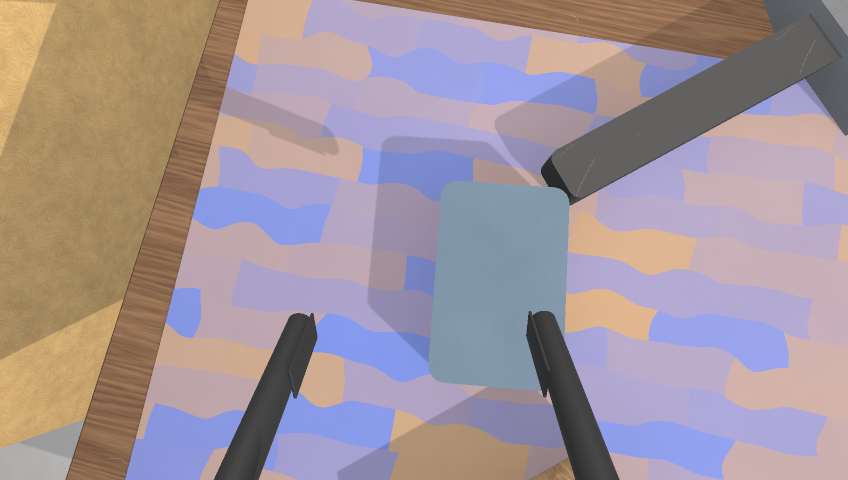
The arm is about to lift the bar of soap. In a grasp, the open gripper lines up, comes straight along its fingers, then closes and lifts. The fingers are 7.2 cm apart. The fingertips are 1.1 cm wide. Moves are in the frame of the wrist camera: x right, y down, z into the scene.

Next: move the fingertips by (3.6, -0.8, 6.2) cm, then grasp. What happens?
It's held firmly, and lifts cleanly.

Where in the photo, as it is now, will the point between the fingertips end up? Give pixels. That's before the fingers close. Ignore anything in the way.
(497, 283)
